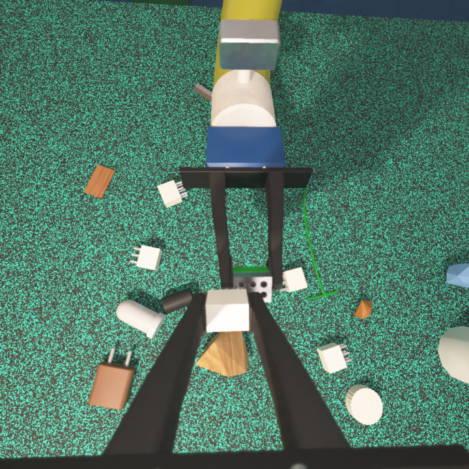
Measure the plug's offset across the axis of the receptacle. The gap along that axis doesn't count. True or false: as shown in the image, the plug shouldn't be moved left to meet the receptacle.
True

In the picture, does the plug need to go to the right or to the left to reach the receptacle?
It needs to go to the right.
